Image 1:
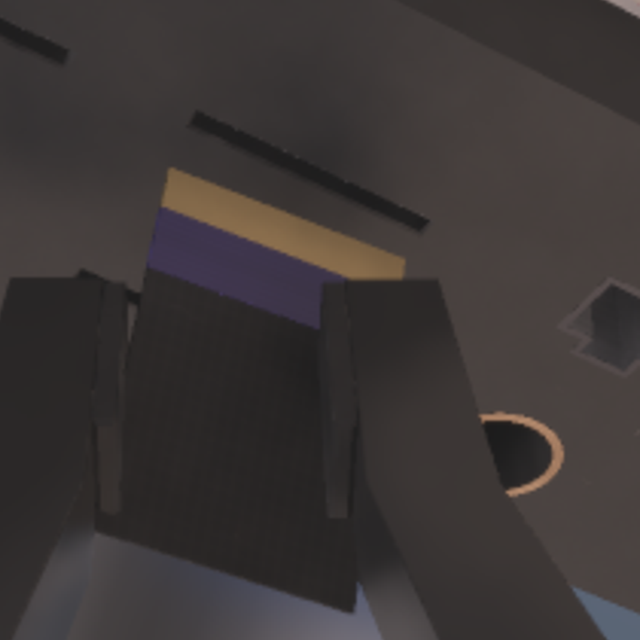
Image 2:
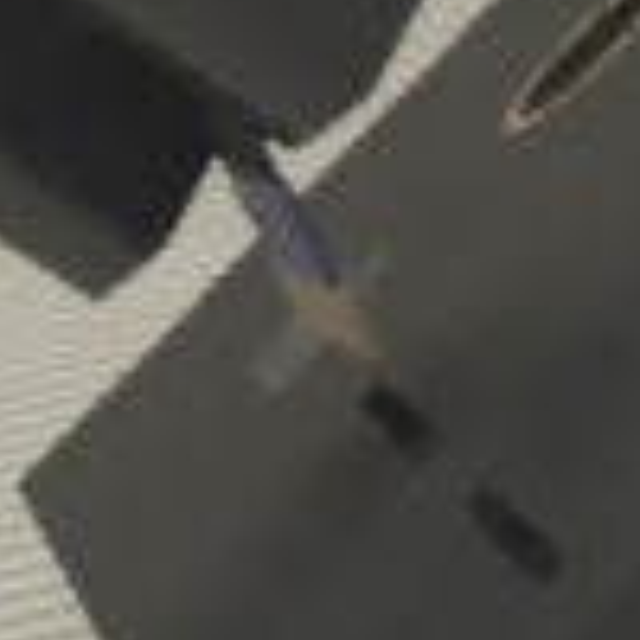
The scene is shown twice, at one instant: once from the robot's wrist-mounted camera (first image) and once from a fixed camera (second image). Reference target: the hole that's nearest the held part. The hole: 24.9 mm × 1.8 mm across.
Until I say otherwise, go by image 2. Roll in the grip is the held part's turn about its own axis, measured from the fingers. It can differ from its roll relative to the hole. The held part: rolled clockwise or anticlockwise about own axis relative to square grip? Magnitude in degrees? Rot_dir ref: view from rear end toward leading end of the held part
25 degrees clockwise
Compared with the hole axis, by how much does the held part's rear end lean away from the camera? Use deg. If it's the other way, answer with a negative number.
3
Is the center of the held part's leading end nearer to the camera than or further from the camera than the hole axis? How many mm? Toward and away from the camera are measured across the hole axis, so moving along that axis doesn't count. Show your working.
Image 2: leading end at (341, 339), hole at (398, 420)
Image 1: leading end at (288, 215), hole at (311, 175)
Let g be the gap along the axis, d the offset away from image 2's camera, and s the offset downward in image 2
s ≈ -1.0 mm
In image 2 it looks 5.1 mm out along the axis: 0.98 g + 0.2 d = 5.1
In image 1 it looks -1.9 mm across the axis (right is positive): 0.87 d + 0.49 s = -1.9
Solving: g = 5.5 mm, d = -1.6 mm
So: 1.6 mm nearer
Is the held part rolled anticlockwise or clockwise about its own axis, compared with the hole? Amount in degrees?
2 degrees anticlockwise
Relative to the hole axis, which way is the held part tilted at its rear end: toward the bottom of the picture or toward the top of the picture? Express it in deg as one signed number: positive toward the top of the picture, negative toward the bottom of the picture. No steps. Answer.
17
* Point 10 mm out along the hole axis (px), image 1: (308, 251)
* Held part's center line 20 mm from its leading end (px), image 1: (252, 417)
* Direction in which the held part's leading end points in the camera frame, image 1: [0.17, -0.86, 0.48]
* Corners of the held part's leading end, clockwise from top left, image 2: (305, 326), (317, 320), (380, 352), (367, 359)
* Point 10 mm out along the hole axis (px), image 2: (266, 290)
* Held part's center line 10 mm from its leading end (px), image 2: (253, 174)
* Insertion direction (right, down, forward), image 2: [0.71, 0.70, 0.05]
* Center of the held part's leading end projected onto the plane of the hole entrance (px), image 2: (415, 412)
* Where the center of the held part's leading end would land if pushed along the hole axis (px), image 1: (290, 174)
